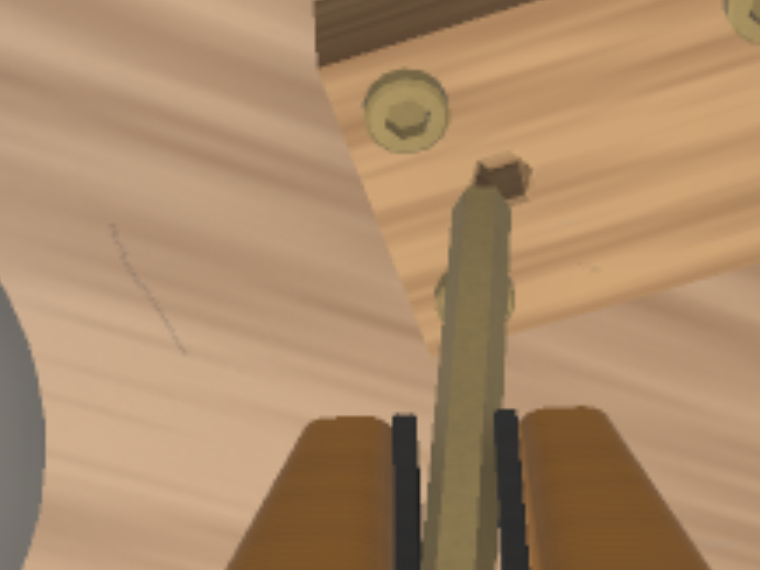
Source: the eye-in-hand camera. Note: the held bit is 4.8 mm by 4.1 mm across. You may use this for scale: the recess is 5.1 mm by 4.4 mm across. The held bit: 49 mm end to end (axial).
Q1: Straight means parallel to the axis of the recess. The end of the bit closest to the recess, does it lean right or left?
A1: It leans right.
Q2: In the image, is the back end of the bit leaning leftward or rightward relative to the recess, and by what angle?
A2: Leftward, 8°
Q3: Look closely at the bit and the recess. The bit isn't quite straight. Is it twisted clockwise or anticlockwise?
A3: clockwise
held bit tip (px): (482, 206)
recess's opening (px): (504, 180)
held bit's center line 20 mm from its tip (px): (472, 358)
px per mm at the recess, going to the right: 12.2
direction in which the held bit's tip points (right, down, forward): [0.05, -0.62, 0.79]
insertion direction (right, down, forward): [-0.08, -0.61, 0.79]
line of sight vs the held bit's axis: 33 degrees
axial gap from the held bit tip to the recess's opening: 2.4 mm
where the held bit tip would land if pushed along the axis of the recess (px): (479, 191)
